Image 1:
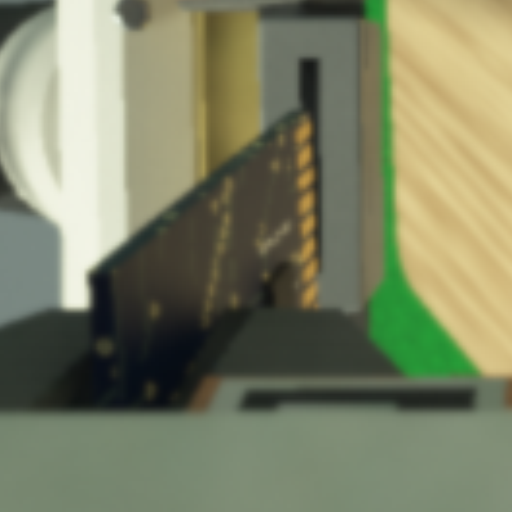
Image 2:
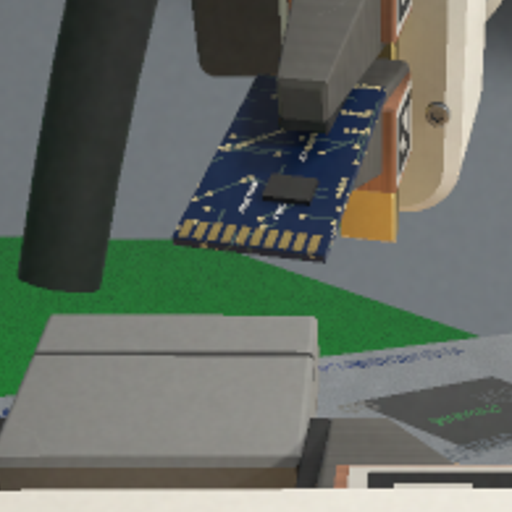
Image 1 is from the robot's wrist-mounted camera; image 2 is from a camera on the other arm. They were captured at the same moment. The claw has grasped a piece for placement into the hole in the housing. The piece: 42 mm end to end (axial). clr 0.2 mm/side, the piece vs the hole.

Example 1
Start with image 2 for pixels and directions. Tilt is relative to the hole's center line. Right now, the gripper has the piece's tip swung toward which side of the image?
Left
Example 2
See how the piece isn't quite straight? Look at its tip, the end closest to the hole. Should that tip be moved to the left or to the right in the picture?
Right
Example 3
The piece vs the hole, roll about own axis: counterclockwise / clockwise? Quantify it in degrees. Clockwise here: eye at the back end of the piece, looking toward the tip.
clockwise, 1°
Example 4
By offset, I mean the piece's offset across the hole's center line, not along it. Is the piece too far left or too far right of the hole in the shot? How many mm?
Right, 4.5 mm
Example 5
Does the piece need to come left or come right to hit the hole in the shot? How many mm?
Left, 4.5 mm
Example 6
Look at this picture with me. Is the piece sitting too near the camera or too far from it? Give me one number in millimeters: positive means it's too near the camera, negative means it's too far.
-1.8 mm
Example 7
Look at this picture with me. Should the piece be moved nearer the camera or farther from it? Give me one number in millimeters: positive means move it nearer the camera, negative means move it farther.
+1.8 mm
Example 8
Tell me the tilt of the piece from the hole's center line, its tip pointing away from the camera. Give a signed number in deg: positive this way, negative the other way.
11
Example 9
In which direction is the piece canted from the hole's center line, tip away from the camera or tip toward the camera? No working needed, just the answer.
away
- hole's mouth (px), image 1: (310, 166)
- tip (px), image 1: (305, 232)
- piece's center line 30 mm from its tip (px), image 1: (183, 365)
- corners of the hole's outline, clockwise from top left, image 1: (298, 57), (319, 57), (322, 274), (302, 274)
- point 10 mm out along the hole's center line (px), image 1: (296, 173)
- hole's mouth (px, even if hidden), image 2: (188, 347)
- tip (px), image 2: (248, 250)
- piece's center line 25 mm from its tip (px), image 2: (294, 145)
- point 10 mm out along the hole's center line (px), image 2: (201, 297)
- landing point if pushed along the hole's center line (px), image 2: (225, 366)
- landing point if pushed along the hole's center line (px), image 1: (340, 205)
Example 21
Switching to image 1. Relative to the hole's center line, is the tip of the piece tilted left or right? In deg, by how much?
right, 8°
